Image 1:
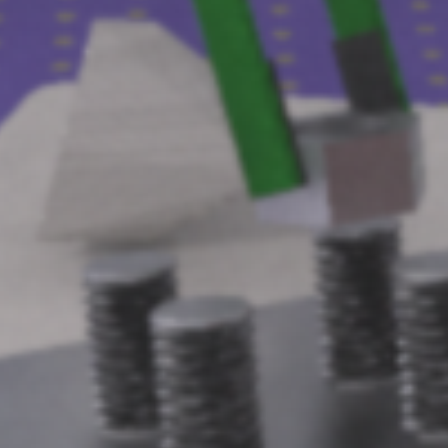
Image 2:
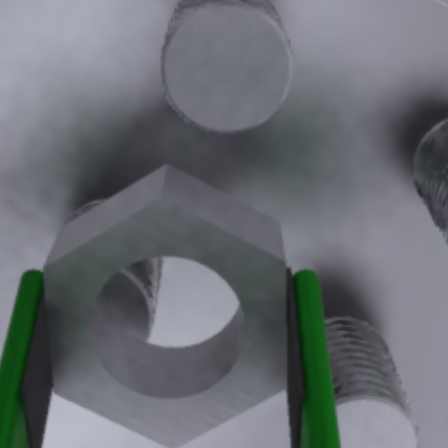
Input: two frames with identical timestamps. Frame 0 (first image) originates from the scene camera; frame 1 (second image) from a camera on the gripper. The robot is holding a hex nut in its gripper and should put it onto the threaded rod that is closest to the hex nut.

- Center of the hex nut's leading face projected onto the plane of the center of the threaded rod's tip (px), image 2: [174, 267]
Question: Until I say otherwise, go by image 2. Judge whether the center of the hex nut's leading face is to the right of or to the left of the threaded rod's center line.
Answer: Right
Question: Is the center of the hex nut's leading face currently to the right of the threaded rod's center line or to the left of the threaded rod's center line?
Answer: Right
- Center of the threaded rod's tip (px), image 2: [92, 318]
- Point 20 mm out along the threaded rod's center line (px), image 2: [77, 373]
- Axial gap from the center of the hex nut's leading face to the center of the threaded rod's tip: 0.66 cm
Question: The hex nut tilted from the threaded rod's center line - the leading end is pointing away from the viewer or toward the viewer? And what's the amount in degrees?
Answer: 0 deg
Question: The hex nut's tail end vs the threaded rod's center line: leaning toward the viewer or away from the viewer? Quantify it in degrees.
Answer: 0 deg
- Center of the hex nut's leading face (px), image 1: [343, 207]
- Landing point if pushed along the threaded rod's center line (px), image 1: [346, 239]
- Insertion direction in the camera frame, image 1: [0.07, 0.99, 0.13]
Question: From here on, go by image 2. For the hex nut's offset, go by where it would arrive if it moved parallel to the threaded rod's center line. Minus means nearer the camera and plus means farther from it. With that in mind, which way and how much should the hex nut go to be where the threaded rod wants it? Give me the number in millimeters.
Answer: +10.9 mm
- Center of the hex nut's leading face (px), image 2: [172, 283]
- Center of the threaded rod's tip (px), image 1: [355, 220]
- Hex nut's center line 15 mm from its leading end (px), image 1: [337, 135]
